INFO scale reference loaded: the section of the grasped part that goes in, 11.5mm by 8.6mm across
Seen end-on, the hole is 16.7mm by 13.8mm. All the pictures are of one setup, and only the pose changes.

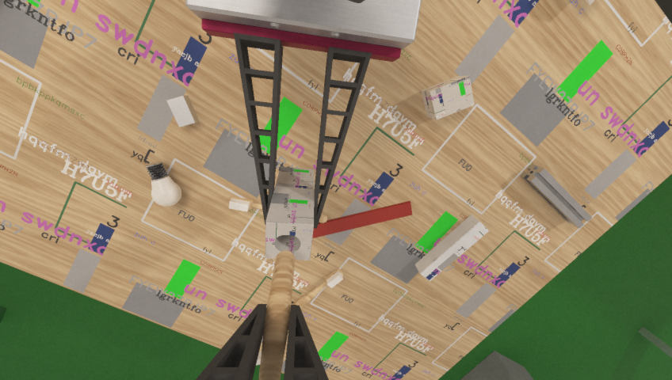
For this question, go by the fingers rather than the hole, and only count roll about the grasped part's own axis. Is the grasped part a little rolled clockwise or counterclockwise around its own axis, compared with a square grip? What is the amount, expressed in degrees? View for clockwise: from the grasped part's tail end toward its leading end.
0 deg

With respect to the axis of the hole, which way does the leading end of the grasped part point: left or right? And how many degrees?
0 deg

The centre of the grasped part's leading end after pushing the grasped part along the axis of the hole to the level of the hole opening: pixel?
(287, 243)

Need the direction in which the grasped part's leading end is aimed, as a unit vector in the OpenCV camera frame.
[-0.07, -0.48, 0.88]

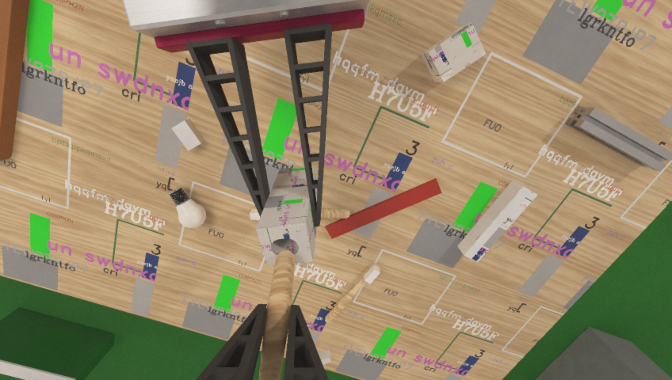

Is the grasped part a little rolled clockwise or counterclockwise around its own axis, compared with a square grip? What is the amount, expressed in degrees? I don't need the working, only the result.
counterclockwise, 14 deg

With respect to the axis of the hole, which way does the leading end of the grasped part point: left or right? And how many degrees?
left, 3 deg

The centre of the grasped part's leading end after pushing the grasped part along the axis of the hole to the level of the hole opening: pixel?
(286, 253)

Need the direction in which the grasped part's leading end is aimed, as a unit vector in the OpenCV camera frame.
[-0.07, -0.48, 0.88]

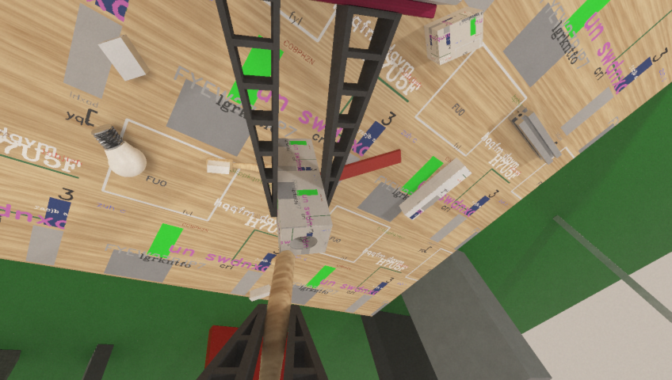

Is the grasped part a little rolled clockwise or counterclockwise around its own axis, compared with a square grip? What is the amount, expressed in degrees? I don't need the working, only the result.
counterclockwise, 22 deg

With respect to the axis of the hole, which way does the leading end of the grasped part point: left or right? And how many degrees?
right, 8 deg

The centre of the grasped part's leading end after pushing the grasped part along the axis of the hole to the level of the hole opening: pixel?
(286, 252)

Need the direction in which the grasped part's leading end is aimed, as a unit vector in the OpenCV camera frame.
[-0.07, -0.48, 0.88]

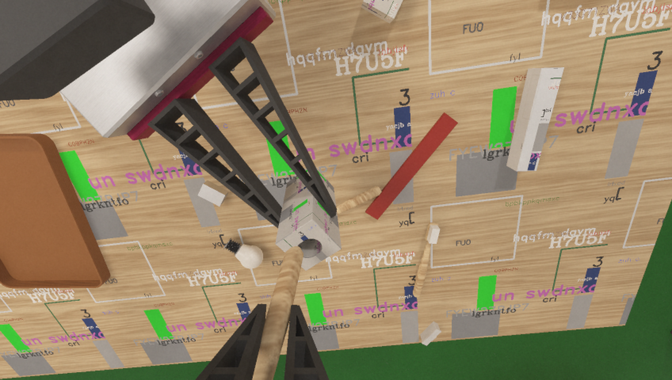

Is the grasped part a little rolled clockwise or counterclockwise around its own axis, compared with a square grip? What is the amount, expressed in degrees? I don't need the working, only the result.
counterclockwise, 31 deg

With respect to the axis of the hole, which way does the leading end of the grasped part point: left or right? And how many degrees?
right, 7 deg

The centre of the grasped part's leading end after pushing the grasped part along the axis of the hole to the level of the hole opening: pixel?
(295, 244)

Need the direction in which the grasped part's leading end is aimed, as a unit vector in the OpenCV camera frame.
[0.06, -0.55, 0.83]

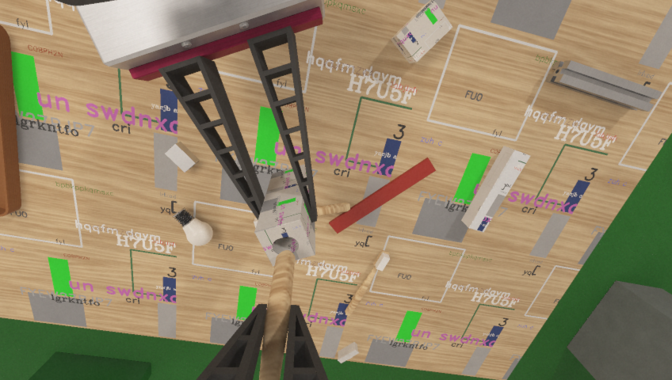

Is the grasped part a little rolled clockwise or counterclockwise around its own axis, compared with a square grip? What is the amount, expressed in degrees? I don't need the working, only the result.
counterclockwise, 23 deg

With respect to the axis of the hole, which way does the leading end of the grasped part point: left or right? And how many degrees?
0 deg

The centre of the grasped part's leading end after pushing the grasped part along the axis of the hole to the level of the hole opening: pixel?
(287, 246)

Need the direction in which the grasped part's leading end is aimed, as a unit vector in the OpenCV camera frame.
[-0.07, -0.48, 0.88]

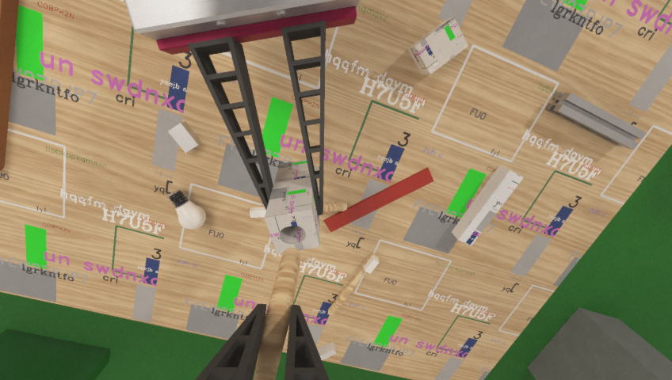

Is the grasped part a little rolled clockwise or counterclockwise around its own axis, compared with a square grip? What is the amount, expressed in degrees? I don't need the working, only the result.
clockwise, 2 deg

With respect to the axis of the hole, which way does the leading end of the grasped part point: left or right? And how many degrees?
right, 5 deg

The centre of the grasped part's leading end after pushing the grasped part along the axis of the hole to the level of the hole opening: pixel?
(294, 239)

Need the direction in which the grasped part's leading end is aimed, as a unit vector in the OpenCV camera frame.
[0.03, -0.53, 0.85]

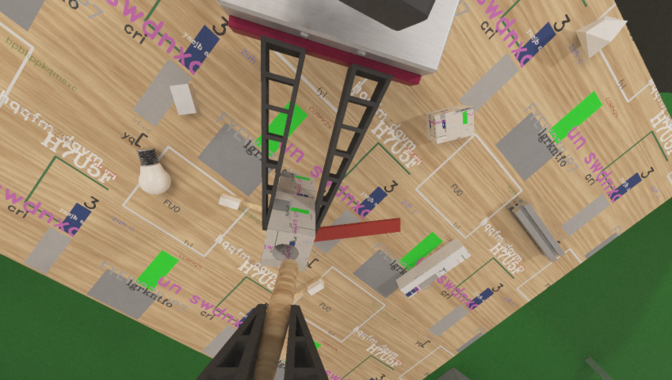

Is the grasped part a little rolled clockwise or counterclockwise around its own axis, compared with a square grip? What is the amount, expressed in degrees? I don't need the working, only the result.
clockwise, 10 deg

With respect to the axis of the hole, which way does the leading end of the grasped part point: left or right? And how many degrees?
right, 4 deg

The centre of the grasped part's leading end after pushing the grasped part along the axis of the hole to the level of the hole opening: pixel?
(291, 257)

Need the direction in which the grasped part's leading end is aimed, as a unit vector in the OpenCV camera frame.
[-0.02, -0.33, 0.95]

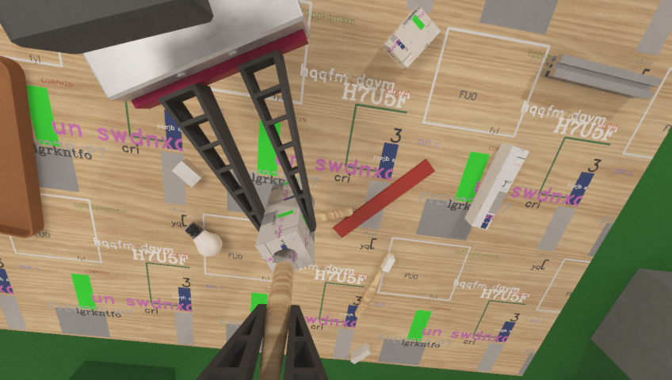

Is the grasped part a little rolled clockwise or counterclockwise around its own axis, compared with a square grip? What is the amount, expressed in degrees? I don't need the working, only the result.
0 deg

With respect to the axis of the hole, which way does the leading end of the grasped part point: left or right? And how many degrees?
0 deg

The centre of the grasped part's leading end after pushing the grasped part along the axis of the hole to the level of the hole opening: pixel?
(286, 252)

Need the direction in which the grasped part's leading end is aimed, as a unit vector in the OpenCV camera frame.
[-0.10, -0.29, 0.95]
